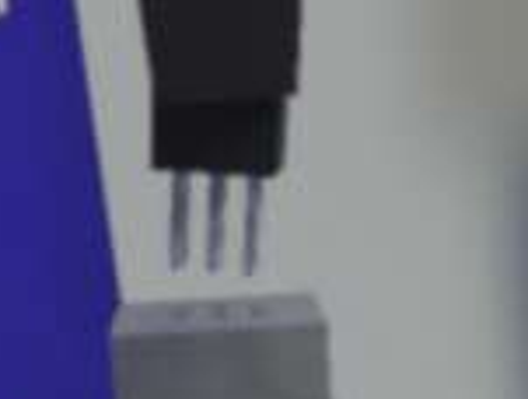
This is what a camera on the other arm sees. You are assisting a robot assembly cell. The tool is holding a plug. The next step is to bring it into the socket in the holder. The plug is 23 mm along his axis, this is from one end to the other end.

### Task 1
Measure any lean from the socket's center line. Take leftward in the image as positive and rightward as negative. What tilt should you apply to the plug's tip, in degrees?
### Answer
-6.1°
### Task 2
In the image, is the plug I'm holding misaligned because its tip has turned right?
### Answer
No
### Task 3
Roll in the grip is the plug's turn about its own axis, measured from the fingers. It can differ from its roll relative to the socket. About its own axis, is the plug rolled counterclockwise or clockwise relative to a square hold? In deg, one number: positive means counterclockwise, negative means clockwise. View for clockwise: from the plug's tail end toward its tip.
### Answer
-9.2
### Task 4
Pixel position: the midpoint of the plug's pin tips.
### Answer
[214, 269]
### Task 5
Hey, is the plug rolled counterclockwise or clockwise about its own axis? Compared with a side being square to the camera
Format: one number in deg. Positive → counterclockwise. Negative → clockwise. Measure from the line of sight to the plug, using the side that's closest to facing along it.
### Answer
-8.2
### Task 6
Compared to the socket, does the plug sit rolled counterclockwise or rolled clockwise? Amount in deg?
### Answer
Clockwise, 9.2°
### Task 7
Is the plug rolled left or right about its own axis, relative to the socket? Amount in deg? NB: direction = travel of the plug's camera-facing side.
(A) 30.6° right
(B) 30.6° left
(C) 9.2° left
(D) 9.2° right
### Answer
C
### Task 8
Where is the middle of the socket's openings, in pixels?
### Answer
[217, 312]
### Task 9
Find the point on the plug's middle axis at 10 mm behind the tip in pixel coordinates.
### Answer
[219, 159]
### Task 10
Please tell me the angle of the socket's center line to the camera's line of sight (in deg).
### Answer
79.4°
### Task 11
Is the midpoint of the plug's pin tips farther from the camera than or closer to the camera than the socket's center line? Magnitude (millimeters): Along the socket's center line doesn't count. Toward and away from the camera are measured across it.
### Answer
Farther, 6.9 mm
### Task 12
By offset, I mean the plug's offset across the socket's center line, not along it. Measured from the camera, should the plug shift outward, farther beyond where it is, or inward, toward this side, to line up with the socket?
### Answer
Inward
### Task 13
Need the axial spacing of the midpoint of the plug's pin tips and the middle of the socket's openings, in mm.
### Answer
2.9 mm
